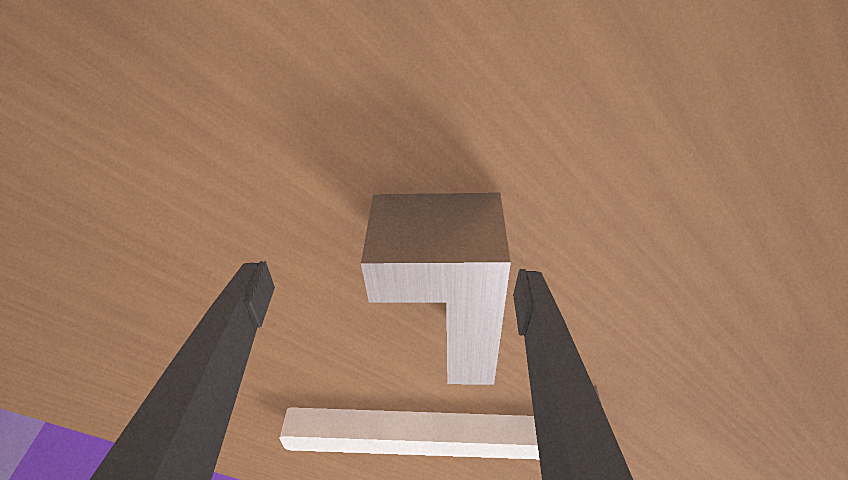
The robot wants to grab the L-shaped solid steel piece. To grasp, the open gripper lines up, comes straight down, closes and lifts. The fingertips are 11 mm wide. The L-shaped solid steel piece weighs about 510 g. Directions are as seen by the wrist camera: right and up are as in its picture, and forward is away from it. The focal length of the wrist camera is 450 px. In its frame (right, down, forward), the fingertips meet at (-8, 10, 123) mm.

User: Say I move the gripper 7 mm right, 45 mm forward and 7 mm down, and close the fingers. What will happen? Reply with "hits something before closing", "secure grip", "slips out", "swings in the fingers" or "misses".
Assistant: secure grip

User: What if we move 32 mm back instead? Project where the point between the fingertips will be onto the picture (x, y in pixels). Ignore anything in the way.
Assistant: (382, 290)

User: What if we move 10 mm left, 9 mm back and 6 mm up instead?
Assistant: (349, 257)
